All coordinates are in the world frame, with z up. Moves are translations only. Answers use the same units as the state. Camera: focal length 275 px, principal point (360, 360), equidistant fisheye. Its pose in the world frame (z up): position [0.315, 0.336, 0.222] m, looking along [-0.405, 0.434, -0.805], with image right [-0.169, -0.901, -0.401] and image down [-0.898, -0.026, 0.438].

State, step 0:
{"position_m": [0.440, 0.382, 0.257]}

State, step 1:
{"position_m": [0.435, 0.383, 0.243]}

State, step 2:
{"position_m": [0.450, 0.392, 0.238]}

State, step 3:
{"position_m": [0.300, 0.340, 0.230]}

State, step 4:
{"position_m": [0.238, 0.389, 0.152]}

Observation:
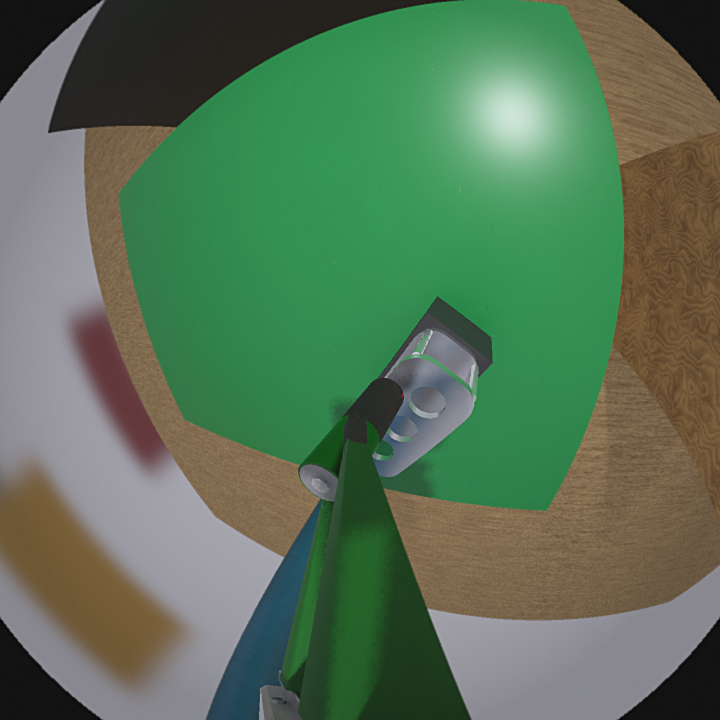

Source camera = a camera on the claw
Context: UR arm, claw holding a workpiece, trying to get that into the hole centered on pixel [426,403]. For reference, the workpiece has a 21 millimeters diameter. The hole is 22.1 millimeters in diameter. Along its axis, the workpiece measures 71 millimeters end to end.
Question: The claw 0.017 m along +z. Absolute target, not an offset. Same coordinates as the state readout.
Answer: [0.238, 0.389, 0.169]
